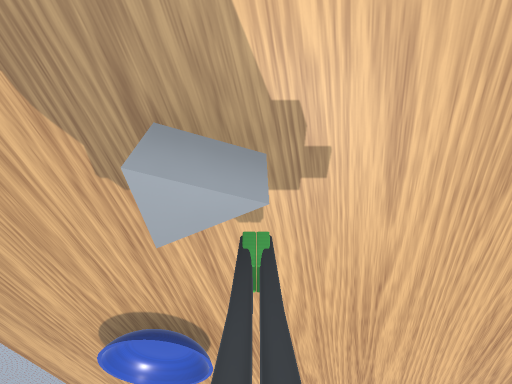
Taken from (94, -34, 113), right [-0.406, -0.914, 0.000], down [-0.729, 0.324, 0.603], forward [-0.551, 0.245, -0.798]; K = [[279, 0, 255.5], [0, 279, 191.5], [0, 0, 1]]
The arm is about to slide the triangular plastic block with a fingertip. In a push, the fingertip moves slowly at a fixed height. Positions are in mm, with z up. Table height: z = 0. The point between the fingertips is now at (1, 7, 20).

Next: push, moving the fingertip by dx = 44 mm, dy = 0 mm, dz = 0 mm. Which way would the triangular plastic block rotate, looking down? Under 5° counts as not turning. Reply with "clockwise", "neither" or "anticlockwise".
anticlockwise

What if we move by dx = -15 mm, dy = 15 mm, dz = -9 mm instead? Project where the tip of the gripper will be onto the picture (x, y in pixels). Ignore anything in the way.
(242, 256)
